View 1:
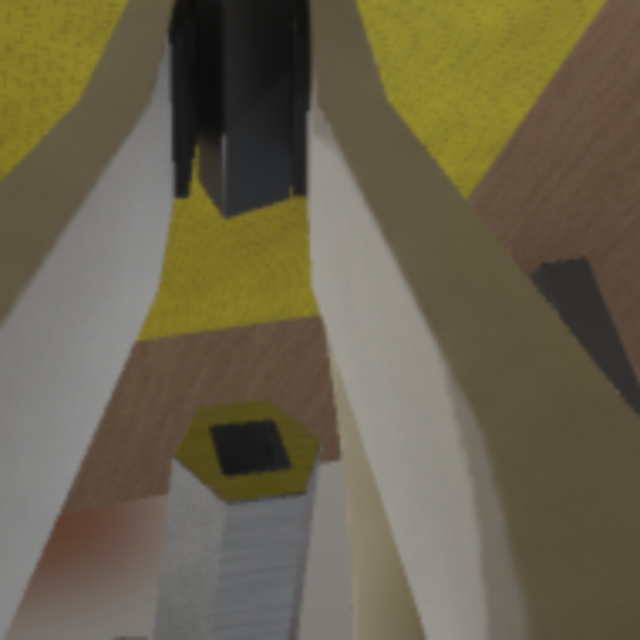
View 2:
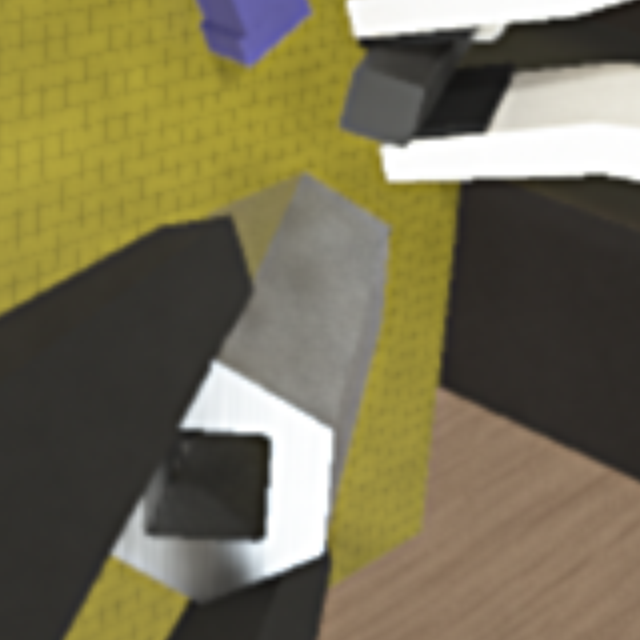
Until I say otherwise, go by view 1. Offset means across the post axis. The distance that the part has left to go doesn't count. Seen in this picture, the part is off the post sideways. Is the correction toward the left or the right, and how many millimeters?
Toward the left, 0.8 mm
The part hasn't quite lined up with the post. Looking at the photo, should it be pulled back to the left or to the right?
It should be pulled back to the left.
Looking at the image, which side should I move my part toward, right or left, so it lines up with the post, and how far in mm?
Left, 0.8 mm
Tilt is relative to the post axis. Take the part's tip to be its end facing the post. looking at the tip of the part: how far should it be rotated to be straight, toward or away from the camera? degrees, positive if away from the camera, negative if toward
-10.5°
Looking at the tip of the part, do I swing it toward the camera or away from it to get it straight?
Toward
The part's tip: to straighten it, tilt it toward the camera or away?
Toward, by 10.5°.
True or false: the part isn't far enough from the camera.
True
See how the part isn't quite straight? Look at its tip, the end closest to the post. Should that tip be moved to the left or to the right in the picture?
Left
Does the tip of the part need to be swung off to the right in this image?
No.
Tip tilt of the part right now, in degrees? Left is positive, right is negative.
-6.3°
